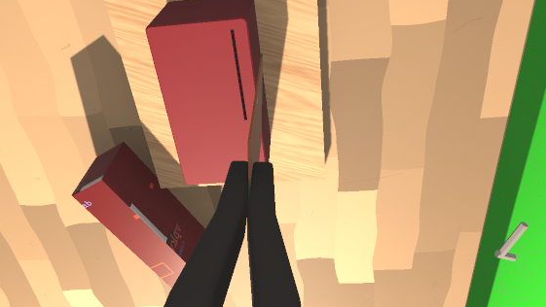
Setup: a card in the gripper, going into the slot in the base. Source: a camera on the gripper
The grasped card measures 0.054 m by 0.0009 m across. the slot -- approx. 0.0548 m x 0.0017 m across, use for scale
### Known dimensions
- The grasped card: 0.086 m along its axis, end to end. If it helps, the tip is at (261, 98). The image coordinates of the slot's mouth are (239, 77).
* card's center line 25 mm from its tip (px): (258, 121)
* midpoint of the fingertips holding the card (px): (251, 176)
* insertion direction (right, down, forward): [0.05, -0.53, 0.84]
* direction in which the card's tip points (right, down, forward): [0.05, -0.53, 0.84]
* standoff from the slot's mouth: 3 mm
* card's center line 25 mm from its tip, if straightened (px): (258, 121)
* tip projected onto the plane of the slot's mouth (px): (261, 96)
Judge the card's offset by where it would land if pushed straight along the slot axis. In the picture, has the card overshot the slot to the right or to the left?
It has overshot to the right.
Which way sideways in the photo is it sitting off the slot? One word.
right
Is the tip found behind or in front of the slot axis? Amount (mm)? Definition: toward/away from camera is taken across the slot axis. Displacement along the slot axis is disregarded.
9 mm behind
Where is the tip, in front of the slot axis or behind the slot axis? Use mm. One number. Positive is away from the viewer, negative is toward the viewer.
9
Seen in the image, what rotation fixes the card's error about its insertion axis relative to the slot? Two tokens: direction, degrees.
anticlockwise 7
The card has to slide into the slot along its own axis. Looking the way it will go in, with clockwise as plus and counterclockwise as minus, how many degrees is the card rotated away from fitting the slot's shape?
+7°
